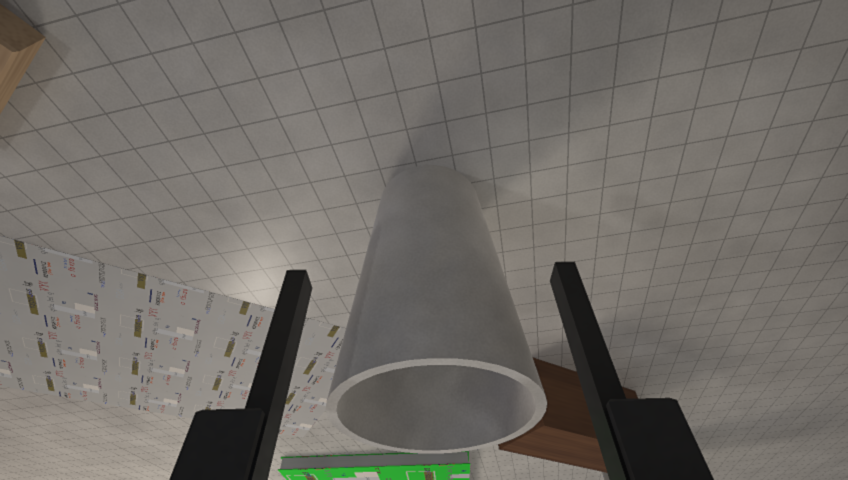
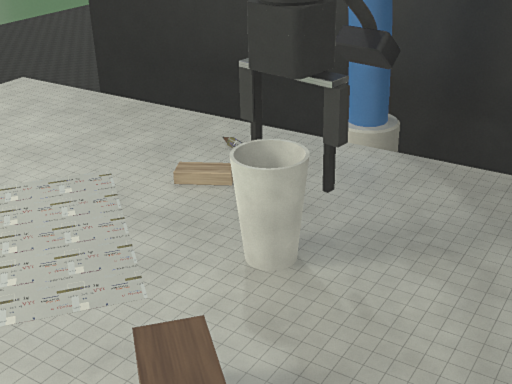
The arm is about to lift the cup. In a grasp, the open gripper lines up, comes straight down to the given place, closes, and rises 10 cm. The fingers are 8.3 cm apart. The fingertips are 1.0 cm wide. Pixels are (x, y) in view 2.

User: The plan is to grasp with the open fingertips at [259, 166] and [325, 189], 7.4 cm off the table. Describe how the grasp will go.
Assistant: It slips out as the fingers close.
